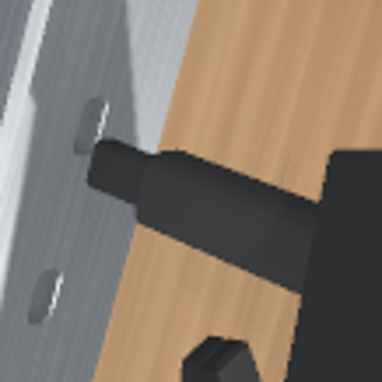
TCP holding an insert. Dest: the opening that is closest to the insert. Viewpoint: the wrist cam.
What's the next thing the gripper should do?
Shift the insert 2.0 mm up in the image and 2.6 mm toward the camera. Then push it straight in.

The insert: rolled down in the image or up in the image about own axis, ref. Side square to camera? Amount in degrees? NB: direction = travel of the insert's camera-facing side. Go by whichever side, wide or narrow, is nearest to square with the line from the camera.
Hard to tell from this view: probably between 6.0 deg up and 24.0 deg down. A closer look or another angle would help.

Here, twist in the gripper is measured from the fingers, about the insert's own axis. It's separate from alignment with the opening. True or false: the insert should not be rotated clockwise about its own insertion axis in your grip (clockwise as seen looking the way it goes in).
True

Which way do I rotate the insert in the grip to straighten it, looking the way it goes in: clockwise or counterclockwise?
counterclockwise

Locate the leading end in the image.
(99, 161)

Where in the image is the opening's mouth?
(90, 126)

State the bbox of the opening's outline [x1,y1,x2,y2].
[74, 98, 106, 155]

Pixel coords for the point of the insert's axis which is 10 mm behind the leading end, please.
(212, 208)

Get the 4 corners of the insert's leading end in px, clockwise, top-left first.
(95, 138), (113, 136), (102, 184), (84, 187)

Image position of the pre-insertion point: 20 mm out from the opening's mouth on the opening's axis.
(324, 229)

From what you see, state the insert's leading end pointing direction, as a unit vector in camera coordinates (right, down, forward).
[-0.85, -0.35, 0.41]

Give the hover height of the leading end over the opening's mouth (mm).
0.2

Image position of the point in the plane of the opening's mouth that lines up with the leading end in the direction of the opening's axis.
(96, 160)

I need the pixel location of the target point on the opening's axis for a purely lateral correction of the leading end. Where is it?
(92, 127)
